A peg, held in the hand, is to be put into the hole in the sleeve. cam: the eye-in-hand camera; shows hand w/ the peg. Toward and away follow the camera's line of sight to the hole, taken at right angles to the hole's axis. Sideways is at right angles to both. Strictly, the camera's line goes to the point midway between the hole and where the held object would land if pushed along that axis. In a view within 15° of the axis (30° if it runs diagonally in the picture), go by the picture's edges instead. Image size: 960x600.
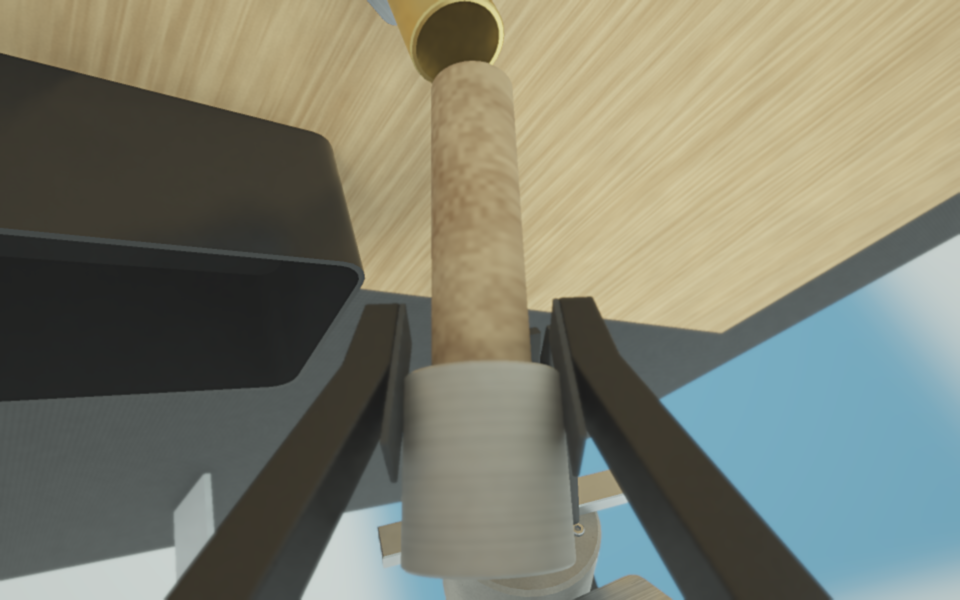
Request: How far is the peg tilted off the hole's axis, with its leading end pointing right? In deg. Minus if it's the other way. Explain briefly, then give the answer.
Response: Leading end at x=471, y=86
50 mm back along its center line: x=477, y=263
If it were straight, that would be at x=542, y=234
The difference has a component of 72.2 px left
At about 4.55 px/mm, that's 72.2 / 4.55 = 15.9 mm
Its rear end leans asin(15.9 / 50) = 19° that way, so its leading end points right
Answer: +19
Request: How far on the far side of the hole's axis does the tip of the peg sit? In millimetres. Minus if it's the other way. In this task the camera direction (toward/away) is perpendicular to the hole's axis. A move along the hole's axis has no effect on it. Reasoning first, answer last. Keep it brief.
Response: Leading end at x=471, y=86, hole at x=458, y=45
Gap along the axis ≈ 7.0 mm
Pushed straight in, it lands at x=463, y=69
Its miss has a component of 24.3 px away from the camera
Scale that way ≈ 3.31 px/mm
Offset = 24.3 / 3.31 = 7.3 mm
Answer: +7.3
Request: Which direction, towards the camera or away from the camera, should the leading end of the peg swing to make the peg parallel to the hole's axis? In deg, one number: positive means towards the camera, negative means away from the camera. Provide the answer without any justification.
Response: -4
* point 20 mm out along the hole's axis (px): x=483, y=95
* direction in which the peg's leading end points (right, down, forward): [-0.03, -0.94, 0.34]
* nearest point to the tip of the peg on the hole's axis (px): x=466, y=61
